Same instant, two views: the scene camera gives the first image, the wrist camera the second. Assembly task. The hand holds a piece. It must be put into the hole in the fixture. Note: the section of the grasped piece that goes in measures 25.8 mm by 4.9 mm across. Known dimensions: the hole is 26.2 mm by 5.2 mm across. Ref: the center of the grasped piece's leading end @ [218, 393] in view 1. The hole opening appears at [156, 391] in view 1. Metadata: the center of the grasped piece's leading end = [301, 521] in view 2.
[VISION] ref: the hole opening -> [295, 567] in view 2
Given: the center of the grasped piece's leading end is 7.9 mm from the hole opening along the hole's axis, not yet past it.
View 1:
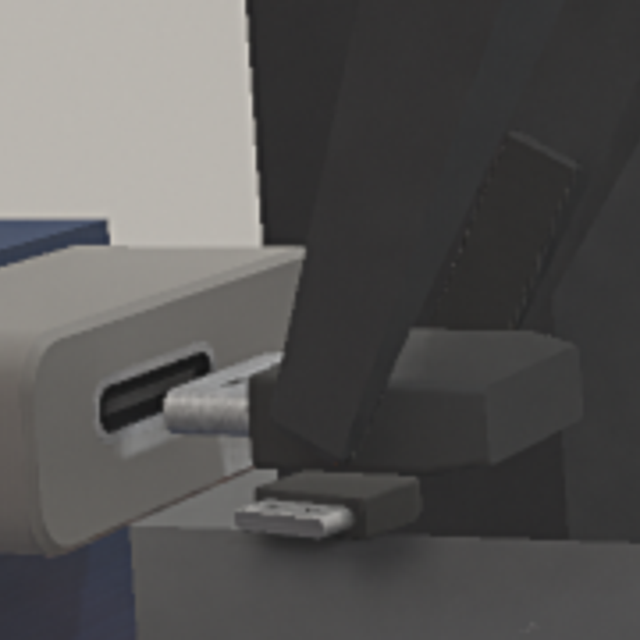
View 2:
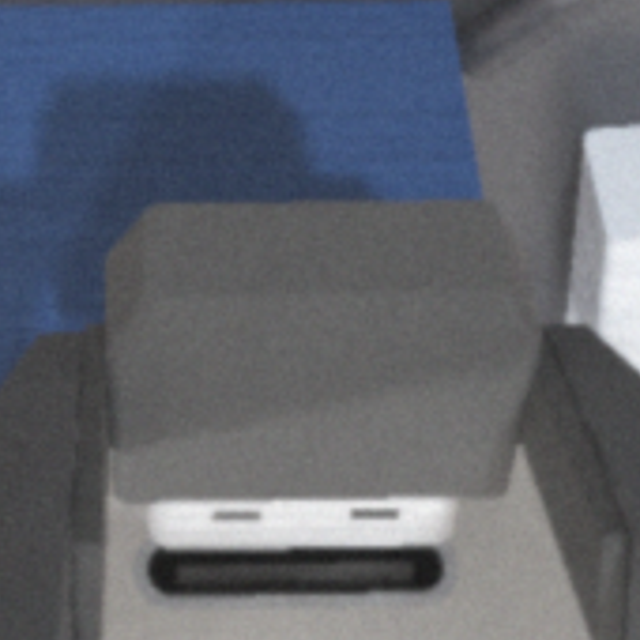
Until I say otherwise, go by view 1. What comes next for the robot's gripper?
It's lined up and straight, so guide it straight in.
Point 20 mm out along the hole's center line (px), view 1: [316, 396]
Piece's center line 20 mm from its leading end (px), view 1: [381, 398]
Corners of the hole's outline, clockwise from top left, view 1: [97, 389], [209, 348], [212, 393], [100, 437]
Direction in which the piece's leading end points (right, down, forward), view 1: [-0.86, 0.06, 0.51]
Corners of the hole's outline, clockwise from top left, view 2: [148, 542], [439, 538], [446, 592], [148, 597]
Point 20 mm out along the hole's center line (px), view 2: [306, 443]
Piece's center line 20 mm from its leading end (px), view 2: [312, 389]
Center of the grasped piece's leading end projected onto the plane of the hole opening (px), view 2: [297, 568]
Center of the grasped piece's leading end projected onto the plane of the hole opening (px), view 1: [156, 391]
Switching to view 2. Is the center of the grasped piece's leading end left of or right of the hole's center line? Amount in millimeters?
0.1 mm right
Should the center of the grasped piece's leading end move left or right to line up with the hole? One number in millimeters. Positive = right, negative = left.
-0.1
